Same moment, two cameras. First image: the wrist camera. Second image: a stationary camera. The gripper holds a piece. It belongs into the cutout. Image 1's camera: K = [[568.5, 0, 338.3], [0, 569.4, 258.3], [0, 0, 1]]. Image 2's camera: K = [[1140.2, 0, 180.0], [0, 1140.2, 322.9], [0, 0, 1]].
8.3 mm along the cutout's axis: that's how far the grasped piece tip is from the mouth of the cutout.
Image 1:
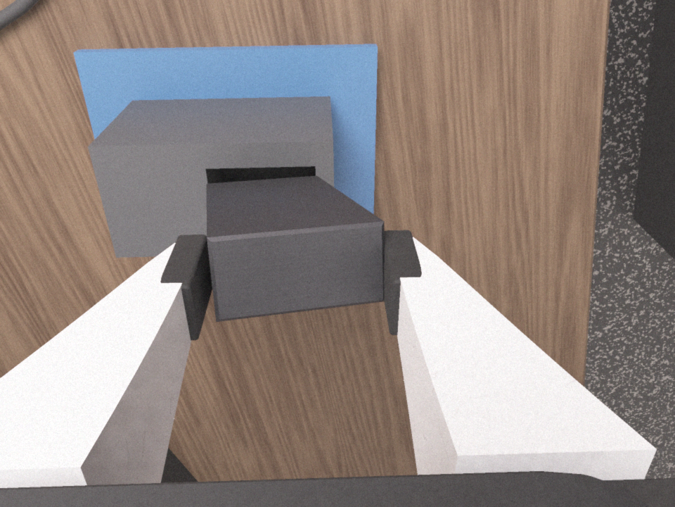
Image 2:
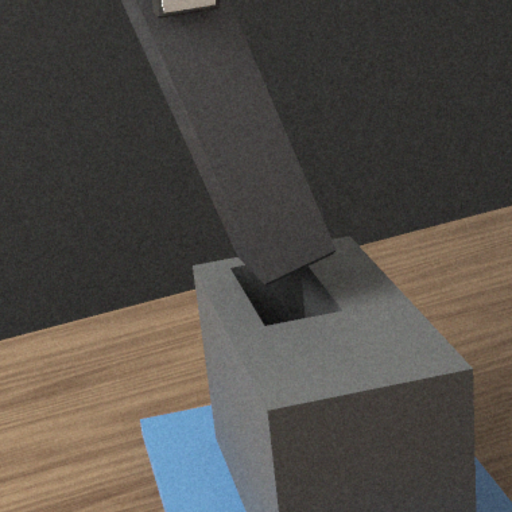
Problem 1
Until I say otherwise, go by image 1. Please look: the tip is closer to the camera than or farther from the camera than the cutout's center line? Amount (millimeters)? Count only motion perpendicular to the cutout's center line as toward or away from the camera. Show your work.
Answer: Image 1: tip at (264, 206), cutout at (262, 192)
Image 2: tip at (285, 256), cutout at (283, 288)
Let g be the gap along the axis, d the offset away from image 1's camera, and s the offset to the right in image 1
s ≈ 1.6 mm
In image 1 it looks 4.7 mm out along the axis: 0.43 g + 0.9 d - 0.01 s = 4.7
In image 2 it looks 8.2 mm out along the axis: 0.91 g - 0.01 d + 0.41 s = 8.2
Solving: g = 8.3 mm, d = 1.3 mm
Answer: Farther, 1.3 mm

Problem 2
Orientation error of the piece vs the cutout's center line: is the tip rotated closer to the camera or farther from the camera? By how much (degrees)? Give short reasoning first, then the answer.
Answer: Tip at (264, 206)
50 mm back along its center line: (281, 236)
If it were straight, that would be at (251, 282)
The difference has a component of 45.0 px closer to the camera
At about 2.93 px/mm, that's 45.0 / 2.93 = 15.4 mm
Its rear end leans asin(15.4 / 50) = 18° that way, so its tip points farther from the camera
Answer: Farther, 18°

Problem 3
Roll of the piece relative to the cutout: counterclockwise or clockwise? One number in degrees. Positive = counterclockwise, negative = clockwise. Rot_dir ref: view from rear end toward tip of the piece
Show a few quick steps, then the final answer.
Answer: Across its tip, its midline runs from (211, 210) to (315, 201)
Matched to the cutout, that would run from (211, 210) to (315, 201)
So it's rolled about 0°
Answer: 0
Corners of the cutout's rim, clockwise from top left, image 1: (205, 168), (315, 166), (317, 214), (212, 217)
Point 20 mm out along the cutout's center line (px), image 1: (258, 216)
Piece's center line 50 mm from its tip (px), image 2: (207, 80)
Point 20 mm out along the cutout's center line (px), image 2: (276, 217)
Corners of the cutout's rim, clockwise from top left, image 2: (229, 267), (299, 254), (342, 310), (264, 326)
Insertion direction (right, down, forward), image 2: [0.13, 0.90, 0.42]
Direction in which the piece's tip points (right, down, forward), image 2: [0.42, 0.87, 0.25]
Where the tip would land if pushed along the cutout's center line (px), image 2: (287, 285)
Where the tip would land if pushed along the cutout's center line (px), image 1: (266, 196)

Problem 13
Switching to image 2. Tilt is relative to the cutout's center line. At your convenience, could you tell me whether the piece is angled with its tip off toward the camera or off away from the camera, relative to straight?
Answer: Toward
